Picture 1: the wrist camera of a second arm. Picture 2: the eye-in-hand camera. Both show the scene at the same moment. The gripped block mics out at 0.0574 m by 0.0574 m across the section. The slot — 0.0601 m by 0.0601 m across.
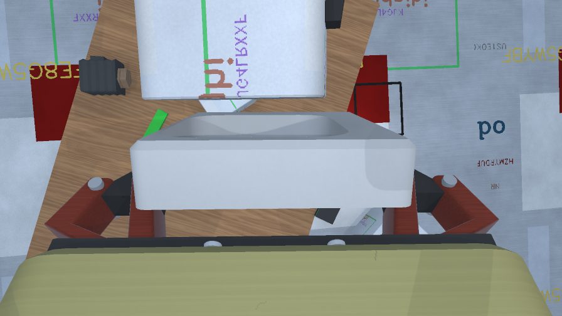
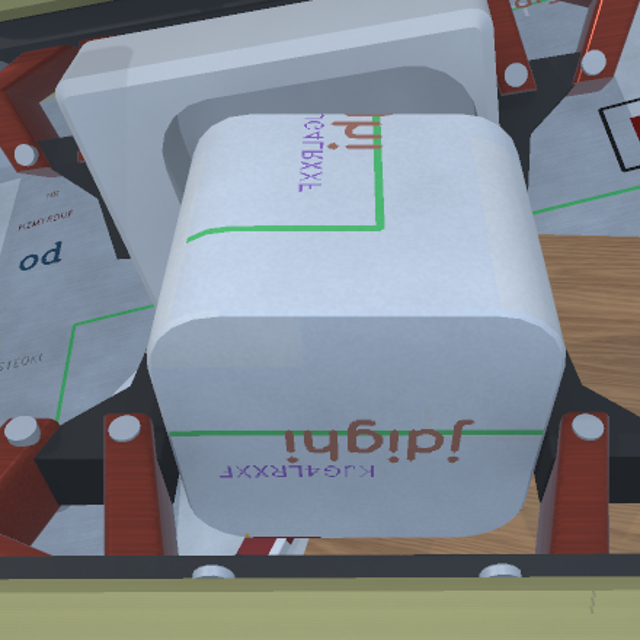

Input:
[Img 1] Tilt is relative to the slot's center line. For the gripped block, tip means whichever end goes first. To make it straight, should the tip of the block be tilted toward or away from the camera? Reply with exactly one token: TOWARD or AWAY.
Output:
AWAY

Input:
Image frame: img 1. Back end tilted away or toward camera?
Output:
away

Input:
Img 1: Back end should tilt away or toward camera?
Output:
toward

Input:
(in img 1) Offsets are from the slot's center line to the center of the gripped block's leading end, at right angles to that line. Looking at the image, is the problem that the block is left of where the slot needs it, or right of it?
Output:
It's left of it.

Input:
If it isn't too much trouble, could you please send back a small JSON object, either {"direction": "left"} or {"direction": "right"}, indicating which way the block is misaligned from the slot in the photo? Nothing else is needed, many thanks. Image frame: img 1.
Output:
{"direction": "left"}

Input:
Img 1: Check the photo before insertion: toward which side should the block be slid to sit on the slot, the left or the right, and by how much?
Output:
The right, 4 mm
